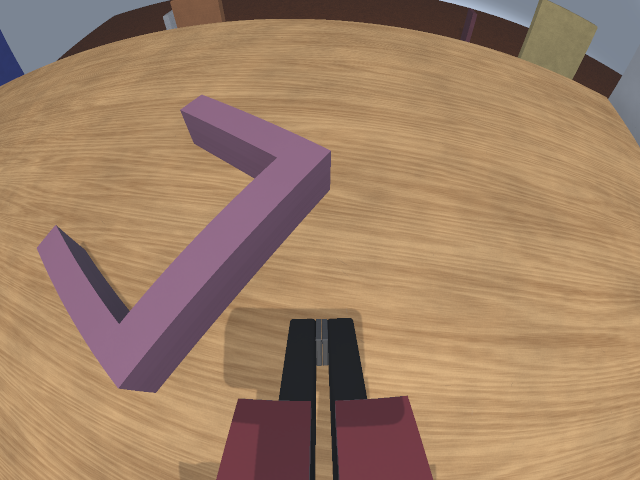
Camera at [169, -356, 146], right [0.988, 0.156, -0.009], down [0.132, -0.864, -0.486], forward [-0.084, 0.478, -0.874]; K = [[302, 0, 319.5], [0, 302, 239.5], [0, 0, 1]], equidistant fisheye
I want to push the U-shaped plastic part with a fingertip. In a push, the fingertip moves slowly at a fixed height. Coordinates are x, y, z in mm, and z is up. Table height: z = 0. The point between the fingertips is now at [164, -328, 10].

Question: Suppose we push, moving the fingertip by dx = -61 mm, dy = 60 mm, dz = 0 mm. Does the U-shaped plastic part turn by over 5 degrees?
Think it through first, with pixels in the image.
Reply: The push goes from [321, 331] to [231, 207].
In the image, it goes mostly up.
The center of mass is at [186, 230]. Projected to the push's height, it's at [191, 236].
The push's line passes right of the center of mass.
Pushing up, right of the center of mass, turns it counterclockwise.
Answer: Yes.

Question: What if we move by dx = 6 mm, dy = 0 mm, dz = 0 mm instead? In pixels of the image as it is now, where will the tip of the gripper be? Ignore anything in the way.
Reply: [335, 333]

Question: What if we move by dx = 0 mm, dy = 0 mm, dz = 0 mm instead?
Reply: [321, 331]
